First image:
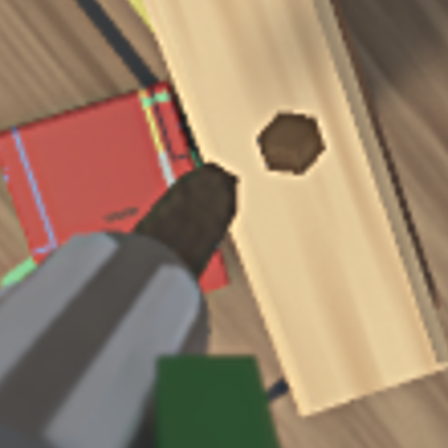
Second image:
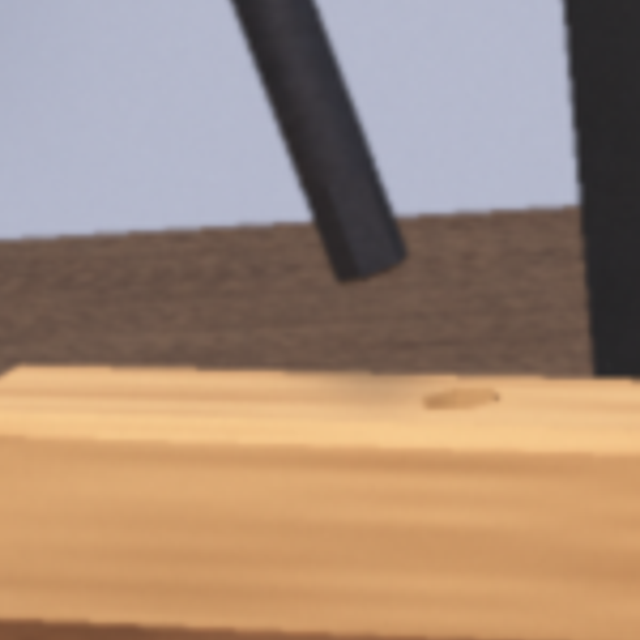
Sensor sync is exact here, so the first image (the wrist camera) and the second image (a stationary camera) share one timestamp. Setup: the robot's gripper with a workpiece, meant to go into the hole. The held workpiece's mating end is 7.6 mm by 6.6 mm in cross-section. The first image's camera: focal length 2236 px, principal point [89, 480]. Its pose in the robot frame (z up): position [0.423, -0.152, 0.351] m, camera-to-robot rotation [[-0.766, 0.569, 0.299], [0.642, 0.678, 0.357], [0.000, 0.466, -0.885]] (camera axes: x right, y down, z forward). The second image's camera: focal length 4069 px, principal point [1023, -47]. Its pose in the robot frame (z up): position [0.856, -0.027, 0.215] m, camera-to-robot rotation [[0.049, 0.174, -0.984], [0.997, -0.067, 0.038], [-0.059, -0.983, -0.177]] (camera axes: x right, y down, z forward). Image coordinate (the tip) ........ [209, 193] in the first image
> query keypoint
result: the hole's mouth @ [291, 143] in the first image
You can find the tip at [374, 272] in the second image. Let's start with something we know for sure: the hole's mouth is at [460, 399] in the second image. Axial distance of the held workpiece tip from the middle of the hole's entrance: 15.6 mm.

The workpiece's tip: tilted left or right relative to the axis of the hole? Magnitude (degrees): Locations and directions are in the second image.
15 degrees right

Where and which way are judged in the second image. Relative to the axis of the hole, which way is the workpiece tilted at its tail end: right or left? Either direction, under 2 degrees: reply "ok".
Left

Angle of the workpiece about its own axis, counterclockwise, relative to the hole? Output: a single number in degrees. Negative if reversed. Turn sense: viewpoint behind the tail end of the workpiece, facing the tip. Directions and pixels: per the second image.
-21

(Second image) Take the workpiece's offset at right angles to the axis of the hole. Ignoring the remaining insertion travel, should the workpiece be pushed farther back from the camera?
Yes.

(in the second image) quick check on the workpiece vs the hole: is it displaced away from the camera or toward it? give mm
toward the camera, 7.3 mm

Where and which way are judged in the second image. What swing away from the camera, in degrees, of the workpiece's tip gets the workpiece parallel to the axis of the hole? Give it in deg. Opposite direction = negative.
5

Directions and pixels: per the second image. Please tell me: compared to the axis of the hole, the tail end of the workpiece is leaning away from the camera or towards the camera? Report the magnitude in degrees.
5 degrees away
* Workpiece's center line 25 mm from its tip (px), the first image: [188, 222]
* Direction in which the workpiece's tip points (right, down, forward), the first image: [0.13, -0.24, 0.96]
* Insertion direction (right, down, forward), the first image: [0.00, -0.47, 0.89]
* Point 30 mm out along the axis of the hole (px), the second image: [434, 106]
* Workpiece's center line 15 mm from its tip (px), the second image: [320, 128]
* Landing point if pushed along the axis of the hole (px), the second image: [388, 427]
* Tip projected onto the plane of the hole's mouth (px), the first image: [202, 146]
